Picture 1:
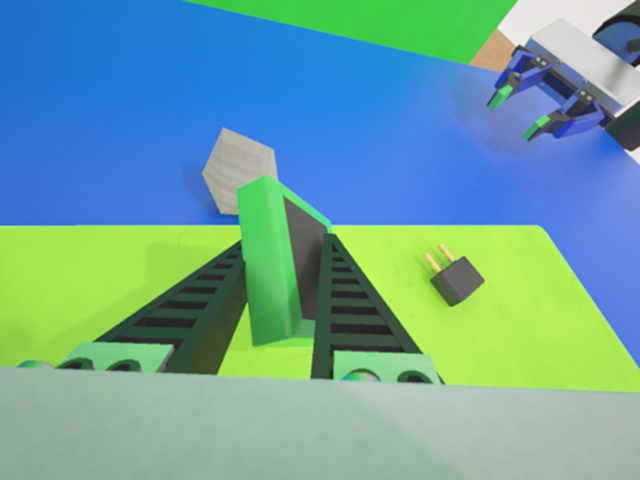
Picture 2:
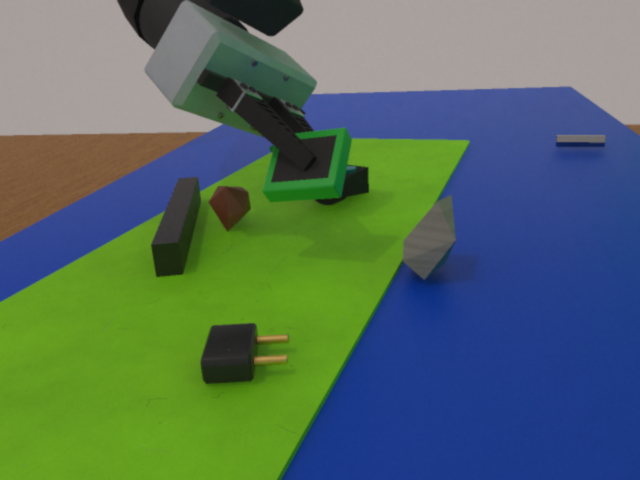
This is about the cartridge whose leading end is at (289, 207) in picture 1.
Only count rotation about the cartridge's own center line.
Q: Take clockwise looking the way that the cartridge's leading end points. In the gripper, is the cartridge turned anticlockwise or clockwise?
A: anticlockwise

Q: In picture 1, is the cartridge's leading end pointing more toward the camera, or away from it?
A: away

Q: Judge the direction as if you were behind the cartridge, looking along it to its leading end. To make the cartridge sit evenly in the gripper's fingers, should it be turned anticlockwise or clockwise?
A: clockwise
